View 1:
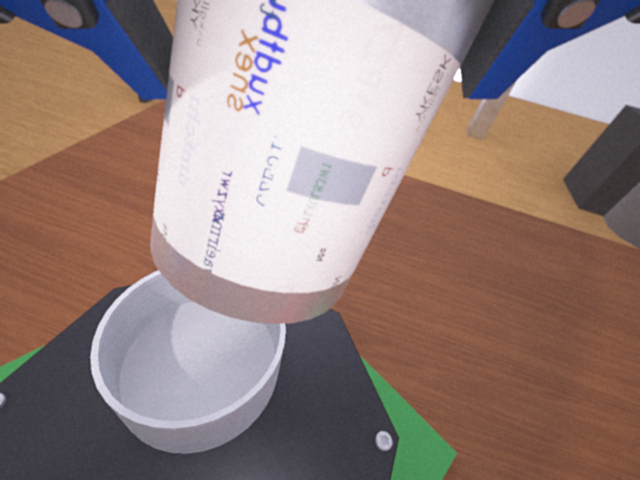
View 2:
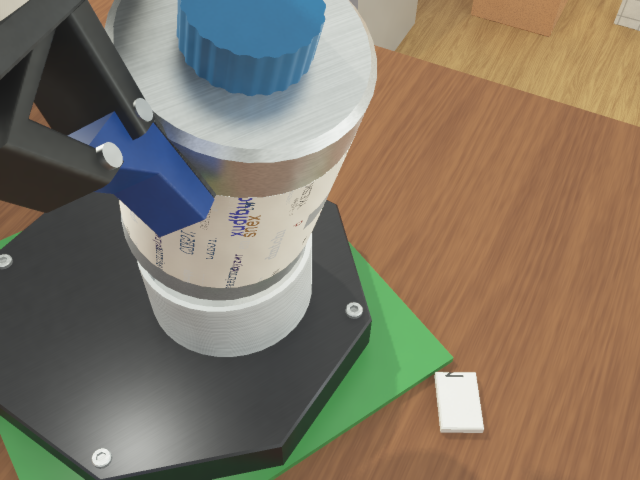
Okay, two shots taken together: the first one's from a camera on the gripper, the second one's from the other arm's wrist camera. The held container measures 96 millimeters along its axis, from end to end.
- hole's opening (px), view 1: [196, 328]
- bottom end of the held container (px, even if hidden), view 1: [255, 255]
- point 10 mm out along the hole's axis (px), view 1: [193, 313]
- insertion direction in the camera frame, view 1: [-0.17, 0.70, 0.69]
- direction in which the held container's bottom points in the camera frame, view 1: [-0.35, 0.81, 0.47]
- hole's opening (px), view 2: [224, 237]
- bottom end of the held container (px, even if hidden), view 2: [217, 215]
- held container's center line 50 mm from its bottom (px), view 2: [232, 128]
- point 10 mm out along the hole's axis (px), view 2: [221, 220]
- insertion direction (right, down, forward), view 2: [-0.01, 0.62, 0.78]
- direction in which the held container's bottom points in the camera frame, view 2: [-0.21, 0.42, 0.88]
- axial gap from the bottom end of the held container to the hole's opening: 37.1 mm
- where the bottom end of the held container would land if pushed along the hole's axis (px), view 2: [228, 281]
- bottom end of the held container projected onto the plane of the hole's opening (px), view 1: [252, 317]
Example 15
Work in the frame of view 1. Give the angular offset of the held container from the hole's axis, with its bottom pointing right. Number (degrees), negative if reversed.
-14
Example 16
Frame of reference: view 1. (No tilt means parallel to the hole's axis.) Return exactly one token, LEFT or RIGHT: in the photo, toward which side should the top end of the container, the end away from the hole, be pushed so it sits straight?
LEFT
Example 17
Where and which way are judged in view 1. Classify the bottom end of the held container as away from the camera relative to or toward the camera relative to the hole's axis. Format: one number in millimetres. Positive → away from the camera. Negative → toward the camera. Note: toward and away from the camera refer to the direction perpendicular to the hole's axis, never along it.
1.4
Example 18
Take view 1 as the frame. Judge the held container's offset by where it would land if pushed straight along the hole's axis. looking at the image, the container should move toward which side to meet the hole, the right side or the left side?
the left side
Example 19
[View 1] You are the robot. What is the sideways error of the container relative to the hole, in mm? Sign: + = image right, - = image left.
+20.9 mm
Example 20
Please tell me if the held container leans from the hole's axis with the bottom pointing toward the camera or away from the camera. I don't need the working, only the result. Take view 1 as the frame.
toward
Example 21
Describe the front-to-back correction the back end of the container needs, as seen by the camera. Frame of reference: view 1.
Leaning toward the camera
